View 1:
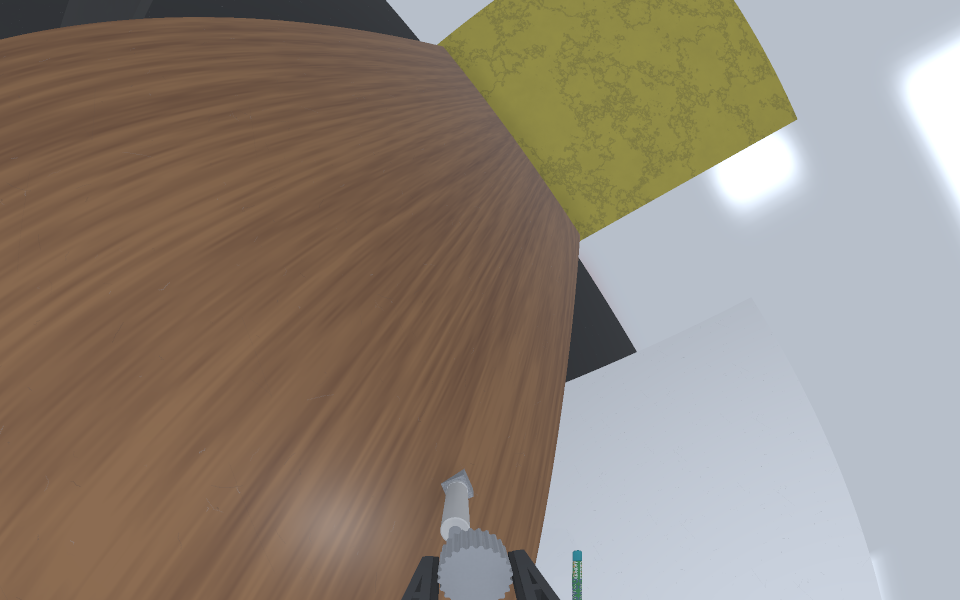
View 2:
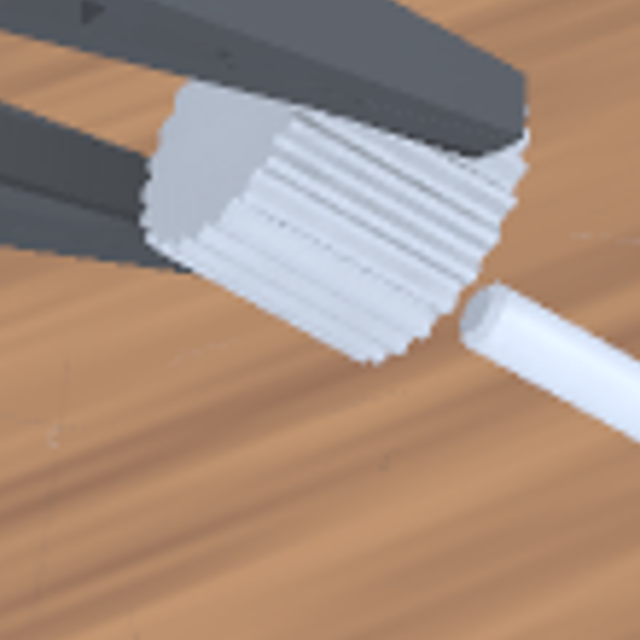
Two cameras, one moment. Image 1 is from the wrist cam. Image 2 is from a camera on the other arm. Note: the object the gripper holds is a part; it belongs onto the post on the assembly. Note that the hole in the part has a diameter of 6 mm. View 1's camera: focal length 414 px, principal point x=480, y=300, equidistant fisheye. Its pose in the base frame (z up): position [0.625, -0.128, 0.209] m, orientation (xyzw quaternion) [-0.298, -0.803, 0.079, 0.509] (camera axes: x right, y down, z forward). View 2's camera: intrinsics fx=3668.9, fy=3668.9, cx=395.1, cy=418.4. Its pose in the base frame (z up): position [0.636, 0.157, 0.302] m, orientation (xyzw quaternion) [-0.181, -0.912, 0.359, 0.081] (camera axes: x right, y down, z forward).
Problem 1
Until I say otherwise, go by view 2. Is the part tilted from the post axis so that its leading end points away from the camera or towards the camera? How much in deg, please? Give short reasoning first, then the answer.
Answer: Leading end at x=432, y=222
10 mm back along its center line: x=328, y=163
If it were straight, that would be at x=328, y=163
The difference has a component of 0.2 px away from the camera
At about 4.97 px/mm, that's 0.2 / 4.97 = 0.0 mm
Its tail end leans asin(0.0 / 10) = 0° that way
Final answer: 0°
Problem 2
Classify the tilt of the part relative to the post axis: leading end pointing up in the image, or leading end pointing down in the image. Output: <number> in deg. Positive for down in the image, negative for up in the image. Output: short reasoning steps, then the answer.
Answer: Leading end at x=432, y=222
10 mm back along its center line: x=328, y=163
If it were straight, that would be at x=328, y=163
The difference has a component of 0.5 px up in the image
At about 13.1 px/mm, that's 0.5 / 13.1 = 0.0 mm
Its tail end leans asin(0.0 / 10) = 0° that way
Final answer: 0
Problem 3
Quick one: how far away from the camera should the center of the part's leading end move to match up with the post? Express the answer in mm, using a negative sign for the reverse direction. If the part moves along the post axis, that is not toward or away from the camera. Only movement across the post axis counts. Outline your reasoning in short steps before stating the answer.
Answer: View 2: leading end at x=432, y=222, post at x=475, y=310
View 1: leading end at x=473, y=557, post at x=454, y=551
Let g be the gap along the axis, d the offset away from view 2's camera, and s the offset downward in view 2
s ≈ -4.3 mm
In view 2 it looks 6.2 mm out along the axis: 0.9 g + 0.43 d = 6.2
In view 1 it looks 7.1 mm across the axis (right is positive): -0.89 d - 0.45 s = 7.1
Solving: g = 9.7 mm, d = -5.8 mm
Final answer: +5.8
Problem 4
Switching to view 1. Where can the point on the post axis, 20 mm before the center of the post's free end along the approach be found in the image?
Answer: x=453, y=571
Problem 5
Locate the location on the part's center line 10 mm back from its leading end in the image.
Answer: x=474, y=568
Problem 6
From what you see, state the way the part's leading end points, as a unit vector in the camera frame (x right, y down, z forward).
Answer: [-0.04, 0.23, 0.97]
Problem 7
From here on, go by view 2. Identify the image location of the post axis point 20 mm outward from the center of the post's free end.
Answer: x=273, y=197
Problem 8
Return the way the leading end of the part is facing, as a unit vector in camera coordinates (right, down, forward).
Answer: [0.80, 0.43, 0.42]
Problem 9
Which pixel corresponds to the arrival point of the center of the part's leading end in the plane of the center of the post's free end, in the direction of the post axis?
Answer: x=529, y=278
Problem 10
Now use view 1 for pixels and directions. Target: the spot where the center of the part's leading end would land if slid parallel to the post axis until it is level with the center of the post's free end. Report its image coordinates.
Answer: x=472, y=548
